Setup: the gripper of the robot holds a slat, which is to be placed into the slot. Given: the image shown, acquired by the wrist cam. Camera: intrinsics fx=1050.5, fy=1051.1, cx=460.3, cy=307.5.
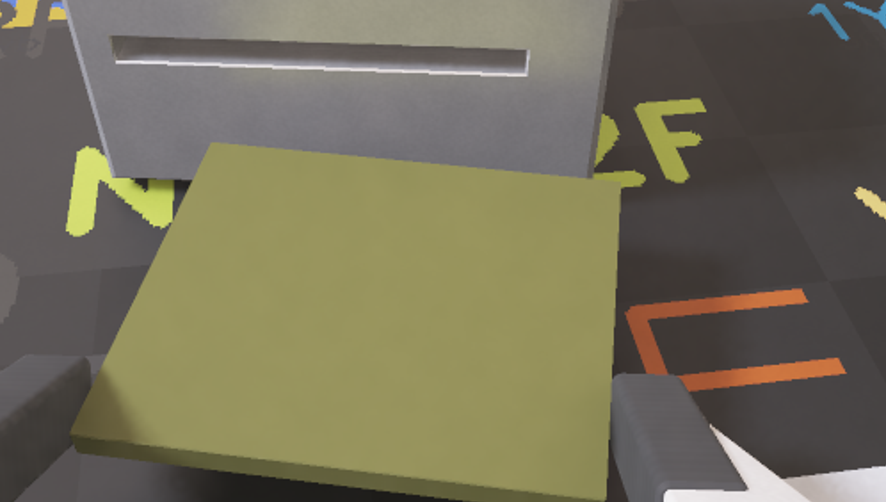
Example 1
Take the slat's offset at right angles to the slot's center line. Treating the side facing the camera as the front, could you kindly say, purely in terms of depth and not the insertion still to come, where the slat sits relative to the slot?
Behind it

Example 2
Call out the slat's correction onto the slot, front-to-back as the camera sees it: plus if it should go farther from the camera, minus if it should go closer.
-9.9 mm

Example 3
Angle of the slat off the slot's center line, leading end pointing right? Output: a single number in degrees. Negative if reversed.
6

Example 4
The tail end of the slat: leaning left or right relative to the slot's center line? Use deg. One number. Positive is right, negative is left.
-6

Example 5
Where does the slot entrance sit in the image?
(319, 56)

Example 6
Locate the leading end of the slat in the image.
(413, 170)

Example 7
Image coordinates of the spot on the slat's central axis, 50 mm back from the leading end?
(353, 398)

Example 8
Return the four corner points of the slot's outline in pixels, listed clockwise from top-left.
(110, 36), (527, 50), (525, 75), (116, 61)

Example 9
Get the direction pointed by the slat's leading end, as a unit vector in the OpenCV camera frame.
[0.13, -0.72, 0.69]

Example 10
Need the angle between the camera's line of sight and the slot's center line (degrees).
34°

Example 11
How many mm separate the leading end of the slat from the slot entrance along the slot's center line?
13.9 mm

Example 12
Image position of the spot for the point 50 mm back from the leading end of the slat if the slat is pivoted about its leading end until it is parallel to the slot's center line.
(391, 402)

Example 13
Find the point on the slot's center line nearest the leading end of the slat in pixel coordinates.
(309, 104)
